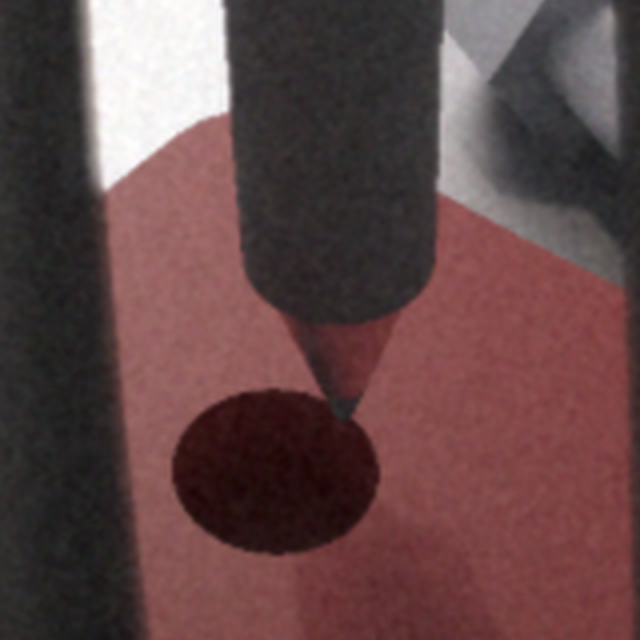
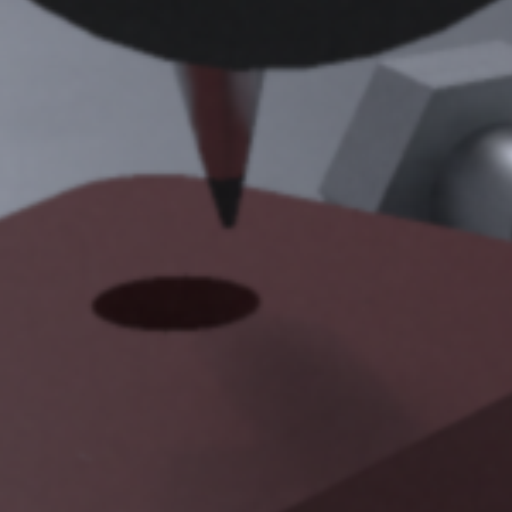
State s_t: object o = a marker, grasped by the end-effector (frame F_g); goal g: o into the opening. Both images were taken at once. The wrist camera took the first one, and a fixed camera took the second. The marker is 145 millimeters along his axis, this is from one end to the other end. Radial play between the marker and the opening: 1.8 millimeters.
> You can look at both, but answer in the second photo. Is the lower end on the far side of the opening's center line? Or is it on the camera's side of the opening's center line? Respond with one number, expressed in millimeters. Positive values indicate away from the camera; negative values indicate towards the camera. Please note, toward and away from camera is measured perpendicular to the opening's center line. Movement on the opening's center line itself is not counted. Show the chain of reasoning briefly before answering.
The second photo: lower end at x=228, y=226, opening at x=175, y=303
The first photo: lower end at x=343, y=414, opening at x=275, y=469
Let g be the gap along the axis, d the offset away from the second photo's camera, and s the offset to the right in the second photo
s ≈ 6.1 mm
In the second photo it looks 8.4 mm out along the axis: 0.94 g + 0.33 d = 8.4
In the first photo it looks 5.3 mm out along the axis: 0.47 g + 0.88 d - 0.04 s = 5.3
Solving: g = 8.3 mm, d = 1.9 mm
=> 1.9
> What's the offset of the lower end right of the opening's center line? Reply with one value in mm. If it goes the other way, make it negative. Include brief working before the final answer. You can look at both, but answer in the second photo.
Lower end at x=228, y=226, opening at x=175, y=303
Gap along the axis ≈ 8.2 mm
Pushed straight in, it lands at x=230, y=296
Its miss has a component of 54.3 px right
Scale that way ≈ 8.91 px/mm
Offset = 54.3 / 8.91 = 6.1 mm
=> 6.1
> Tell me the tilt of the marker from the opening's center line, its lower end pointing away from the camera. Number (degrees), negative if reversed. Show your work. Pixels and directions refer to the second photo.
Lower end at x=228, y=226
10 mm back along its center line: x=224, y=139
If it were straight, that would be at x=227, y=140
The difference has a component of 1.9 px away from the camera
At about 2.69 px/mm, that's 1.9 / 2.69 = 0.7 mm
Its back end leans asin(0.7 / 10) = 4° that way, so its lower end points towards the camera
=> -4
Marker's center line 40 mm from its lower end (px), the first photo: x=335, y=122
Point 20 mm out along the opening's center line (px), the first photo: x=273, y=365
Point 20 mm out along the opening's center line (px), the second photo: x=172, y=131
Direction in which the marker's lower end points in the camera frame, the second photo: [0.08, 0.93, 0.35]
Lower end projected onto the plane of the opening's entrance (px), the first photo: x=342, y=454
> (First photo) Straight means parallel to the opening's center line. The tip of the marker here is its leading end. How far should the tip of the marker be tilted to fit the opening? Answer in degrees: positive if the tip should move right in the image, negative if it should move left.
-2°
